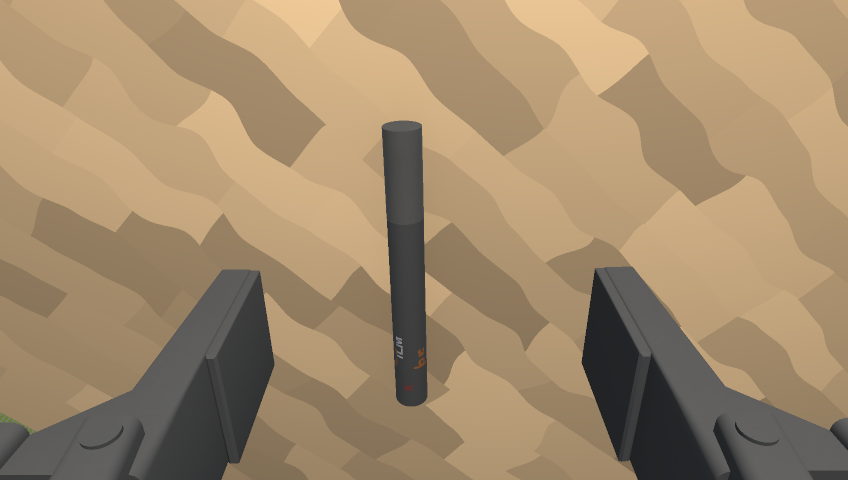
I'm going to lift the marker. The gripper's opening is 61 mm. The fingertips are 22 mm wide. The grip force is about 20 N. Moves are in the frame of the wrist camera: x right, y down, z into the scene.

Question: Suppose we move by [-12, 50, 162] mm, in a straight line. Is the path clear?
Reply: Yes

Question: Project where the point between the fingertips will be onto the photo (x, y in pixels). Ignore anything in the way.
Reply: [399, 377]

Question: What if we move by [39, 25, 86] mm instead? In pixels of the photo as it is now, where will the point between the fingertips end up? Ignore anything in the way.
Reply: [539, 358]

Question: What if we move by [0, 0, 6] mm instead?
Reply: [427, 315]

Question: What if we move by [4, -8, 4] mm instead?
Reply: [447, 276]

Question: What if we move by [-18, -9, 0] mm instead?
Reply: [335, 272]

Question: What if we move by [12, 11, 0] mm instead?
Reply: [491, 376]

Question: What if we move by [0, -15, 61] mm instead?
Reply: [426, 239]

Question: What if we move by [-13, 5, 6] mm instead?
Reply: [363, 337]

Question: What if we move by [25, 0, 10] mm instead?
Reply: [549, 311]
